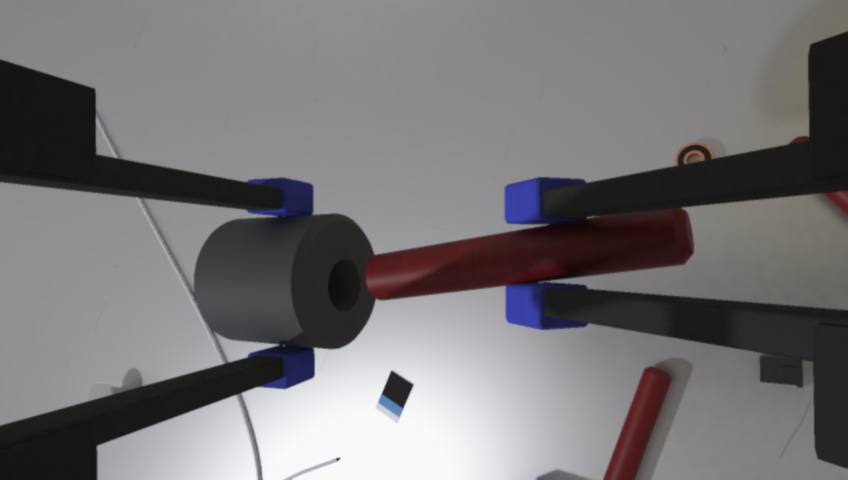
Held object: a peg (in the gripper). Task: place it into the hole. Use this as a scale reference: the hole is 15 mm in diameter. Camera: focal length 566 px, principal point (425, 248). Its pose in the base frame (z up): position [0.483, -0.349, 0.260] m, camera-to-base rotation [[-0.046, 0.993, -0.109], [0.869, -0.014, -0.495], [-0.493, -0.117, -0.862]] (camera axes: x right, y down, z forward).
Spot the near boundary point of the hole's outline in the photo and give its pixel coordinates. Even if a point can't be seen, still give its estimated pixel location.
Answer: (328, 285)
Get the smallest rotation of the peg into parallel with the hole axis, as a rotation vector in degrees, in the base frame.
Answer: [-3, 0, -7]
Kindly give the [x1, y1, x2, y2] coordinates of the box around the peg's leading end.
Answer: [364, 262, 383, 294]
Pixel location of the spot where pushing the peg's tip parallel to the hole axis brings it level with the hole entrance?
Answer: (342, 277)
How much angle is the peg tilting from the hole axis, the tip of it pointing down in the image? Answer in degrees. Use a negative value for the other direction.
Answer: 7
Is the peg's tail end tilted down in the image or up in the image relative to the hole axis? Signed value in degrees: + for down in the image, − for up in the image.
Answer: -7
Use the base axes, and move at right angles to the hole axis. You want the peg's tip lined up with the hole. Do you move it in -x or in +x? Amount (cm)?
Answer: 0.2 cm +x
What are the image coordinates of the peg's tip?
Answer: (374, 278)
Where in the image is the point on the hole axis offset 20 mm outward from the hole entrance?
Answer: (405, 286)
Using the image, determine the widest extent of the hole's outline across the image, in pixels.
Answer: 53
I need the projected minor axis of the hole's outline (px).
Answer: 32
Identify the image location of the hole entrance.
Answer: (344, 285)
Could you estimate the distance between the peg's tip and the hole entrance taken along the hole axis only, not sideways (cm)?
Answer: 1.1
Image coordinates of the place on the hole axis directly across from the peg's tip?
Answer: (376, 286)
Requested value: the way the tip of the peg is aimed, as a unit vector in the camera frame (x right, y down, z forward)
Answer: [-0.85, 0.14, 0.51]
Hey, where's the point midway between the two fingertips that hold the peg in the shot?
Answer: (528, 253)
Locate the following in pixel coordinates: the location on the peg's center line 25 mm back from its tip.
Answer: (454, 266)
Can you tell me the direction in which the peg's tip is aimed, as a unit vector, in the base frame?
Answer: [0.13, -0.99, -0.04]
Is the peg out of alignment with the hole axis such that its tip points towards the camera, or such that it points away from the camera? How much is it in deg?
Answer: 2 degrees away
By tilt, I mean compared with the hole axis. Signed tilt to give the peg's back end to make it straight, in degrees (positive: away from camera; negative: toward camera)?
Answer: +2°
